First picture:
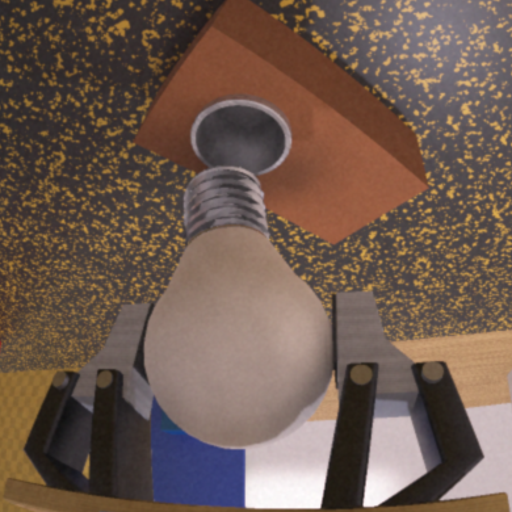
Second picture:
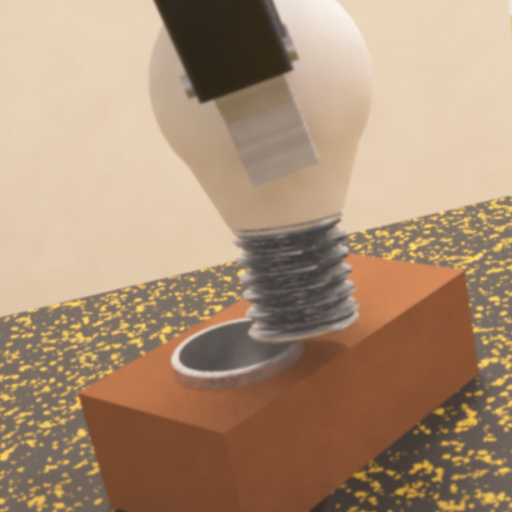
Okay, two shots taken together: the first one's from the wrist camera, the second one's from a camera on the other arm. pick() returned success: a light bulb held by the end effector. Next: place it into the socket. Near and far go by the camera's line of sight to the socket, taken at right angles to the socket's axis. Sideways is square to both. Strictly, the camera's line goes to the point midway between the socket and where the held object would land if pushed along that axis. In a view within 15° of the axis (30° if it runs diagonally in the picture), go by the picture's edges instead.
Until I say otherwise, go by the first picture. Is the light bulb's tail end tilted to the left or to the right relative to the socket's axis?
right

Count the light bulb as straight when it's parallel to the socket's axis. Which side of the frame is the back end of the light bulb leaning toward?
Right

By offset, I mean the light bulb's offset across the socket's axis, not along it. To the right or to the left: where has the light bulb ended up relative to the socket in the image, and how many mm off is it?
To the left, 1.9 mm

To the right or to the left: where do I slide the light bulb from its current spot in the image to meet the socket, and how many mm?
To the right, 1.9 mm

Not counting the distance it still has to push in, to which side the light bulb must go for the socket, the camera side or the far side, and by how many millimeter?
To the camera side, 18.5 mm.

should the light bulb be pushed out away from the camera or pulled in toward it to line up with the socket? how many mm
pulled in toward the camera, 18.5 mm

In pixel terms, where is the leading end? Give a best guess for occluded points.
(223, 191)

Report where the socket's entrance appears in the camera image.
(240, 142)

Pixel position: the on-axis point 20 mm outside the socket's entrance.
(230, 189)

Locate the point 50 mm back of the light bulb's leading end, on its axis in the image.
(236, 331)

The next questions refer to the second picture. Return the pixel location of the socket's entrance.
(236, 344)

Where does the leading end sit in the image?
(305, 328)

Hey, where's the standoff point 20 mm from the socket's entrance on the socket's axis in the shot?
(219, 266)

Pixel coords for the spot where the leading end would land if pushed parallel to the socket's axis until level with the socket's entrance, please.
(309, 345)

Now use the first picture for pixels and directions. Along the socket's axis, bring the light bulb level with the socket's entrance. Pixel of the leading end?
(225, 182)
